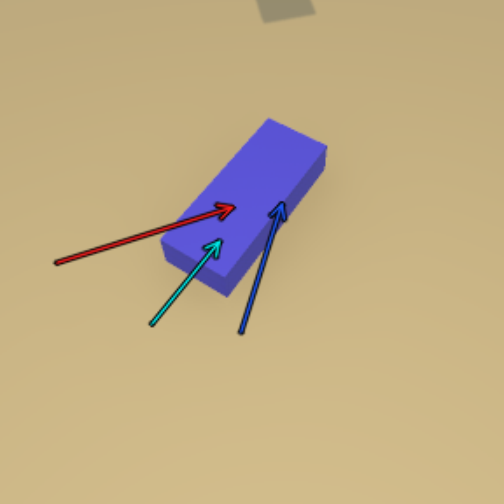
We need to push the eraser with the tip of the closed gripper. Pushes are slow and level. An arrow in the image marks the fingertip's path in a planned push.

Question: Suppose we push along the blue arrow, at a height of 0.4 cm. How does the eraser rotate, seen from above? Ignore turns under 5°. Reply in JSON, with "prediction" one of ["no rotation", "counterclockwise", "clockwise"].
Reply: {"prediction": "no rotation"}
